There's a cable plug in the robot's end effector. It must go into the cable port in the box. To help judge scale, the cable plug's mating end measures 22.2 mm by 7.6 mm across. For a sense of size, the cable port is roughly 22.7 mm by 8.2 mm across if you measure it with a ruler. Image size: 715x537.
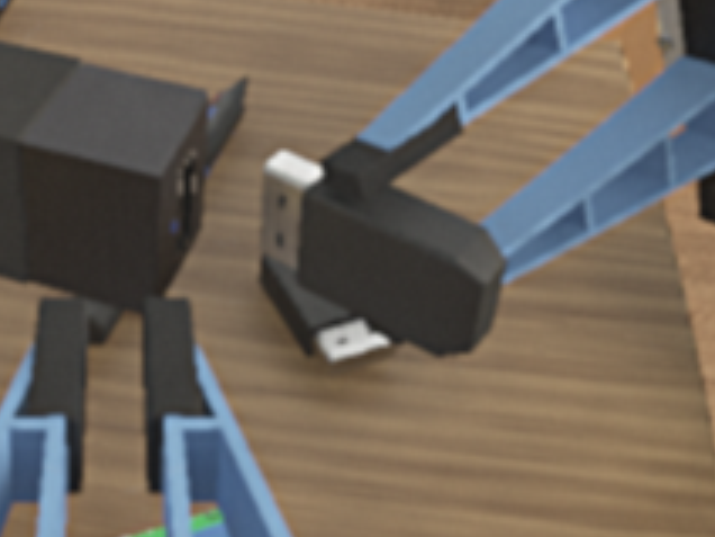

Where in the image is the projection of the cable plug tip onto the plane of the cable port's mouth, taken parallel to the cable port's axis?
(191, 181)
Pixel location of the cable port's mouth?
(185, 205)
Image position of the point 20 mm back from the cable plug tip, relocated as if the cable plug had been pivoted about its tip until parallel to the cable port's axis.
(368, 226)
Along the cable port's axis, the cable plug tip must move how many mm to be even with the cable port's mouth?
17.0 mm
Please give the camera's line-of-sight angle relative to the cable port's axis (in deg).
76.1
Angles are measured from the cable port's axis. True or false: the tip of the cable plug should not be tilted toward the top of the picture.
True
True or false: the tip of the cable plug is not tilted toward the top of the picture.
False
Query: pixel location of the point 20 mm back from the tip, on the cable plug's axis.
(355, 242)
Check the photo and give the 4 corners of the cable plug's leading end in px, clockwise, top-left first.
(262, 166), (285, 148), (280, 234), (258, 253)
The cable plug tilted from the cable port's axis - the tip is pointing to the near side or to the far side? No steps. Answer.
Far side
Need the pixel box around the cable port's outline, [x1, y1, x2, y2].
[176, 149, 194, 259]
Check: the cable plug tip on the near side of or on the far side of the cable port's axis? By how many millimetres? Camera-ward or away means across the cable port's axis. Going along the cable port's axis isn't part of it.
Hard to tell from this view: probably between 7.0 mm to the near side and 5.0 mm to the far side. I'd look again from closer, or from another side.
